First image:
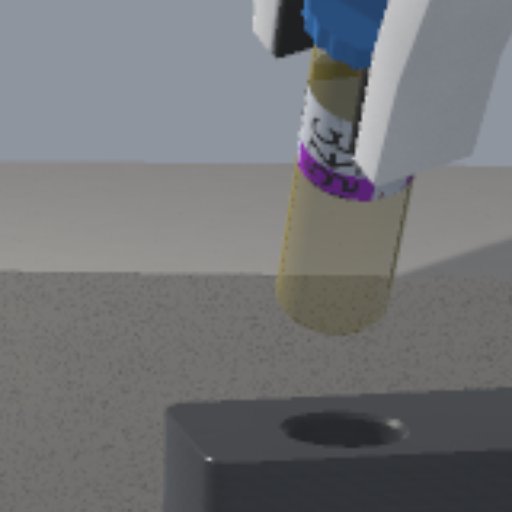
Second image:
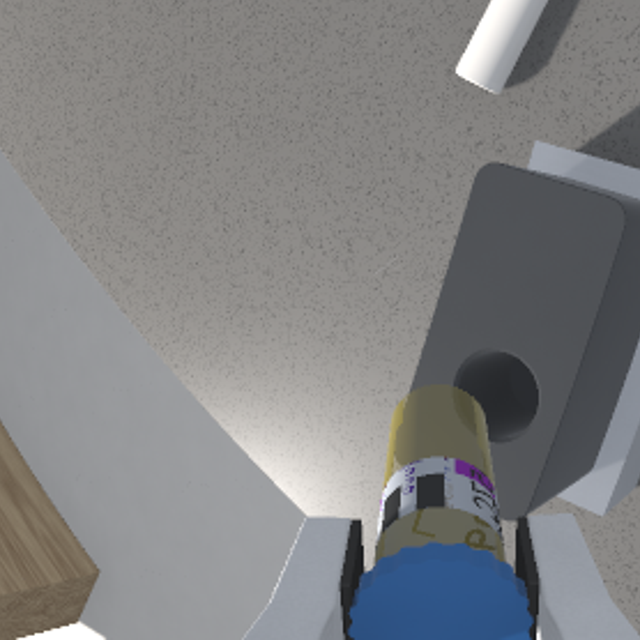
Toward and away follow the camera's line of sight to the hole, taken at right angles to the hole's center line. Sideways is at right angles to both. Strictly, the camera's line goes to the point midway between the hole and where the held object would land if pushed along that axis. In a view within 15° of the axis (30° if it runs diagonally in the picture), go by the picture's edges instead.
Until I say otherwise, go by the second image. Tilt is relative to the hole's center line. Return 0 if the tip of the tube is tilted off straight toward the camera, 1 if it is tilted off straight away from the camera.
1
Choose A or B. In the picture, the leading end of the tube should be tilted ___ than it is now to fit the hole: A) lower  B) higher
A
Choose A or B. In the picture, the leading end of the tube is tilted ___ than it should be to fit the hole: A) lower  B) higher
B
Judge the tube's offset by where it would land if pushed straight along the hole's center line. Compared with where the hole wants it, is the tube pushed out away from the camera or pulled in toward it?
Pushed out
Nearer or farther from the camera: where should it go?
nearer
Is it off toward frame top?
No
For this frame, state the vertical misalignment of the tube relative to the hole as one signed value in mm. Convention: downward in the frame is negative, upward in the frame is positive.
-2.9 mm
